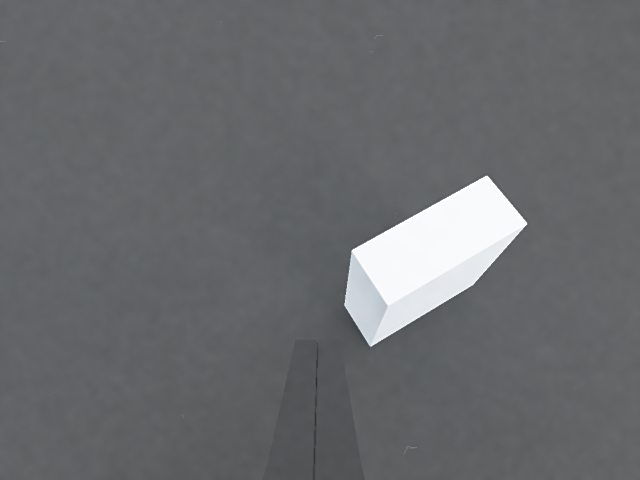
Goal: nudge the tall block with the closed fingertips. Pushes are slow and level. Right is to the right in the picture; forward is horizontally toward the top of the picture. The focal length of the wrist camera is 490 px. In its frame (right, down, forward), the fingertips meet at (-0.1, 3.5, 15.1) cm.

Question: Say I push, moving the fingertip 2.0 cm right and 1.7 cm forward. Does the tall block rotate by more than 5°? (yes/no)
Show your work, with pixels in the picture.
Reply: The push goes from (317, 353) to (381, 300).
In the picture, it goes mostly right.
The center of mass is at (422, 270). Projected to the push's height, it's at (430, 254).
The push's line passes through the center of mass.
Pushing right, through the center of mass, slides it with almost no turn.
Answer: no

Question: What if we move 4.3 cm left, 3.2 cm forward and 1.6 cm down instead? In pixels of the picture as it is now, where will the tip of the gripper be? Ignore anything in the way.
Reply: (201, 274)

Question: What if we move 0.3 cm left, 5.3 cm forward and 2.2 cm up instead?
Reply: (307, 167)
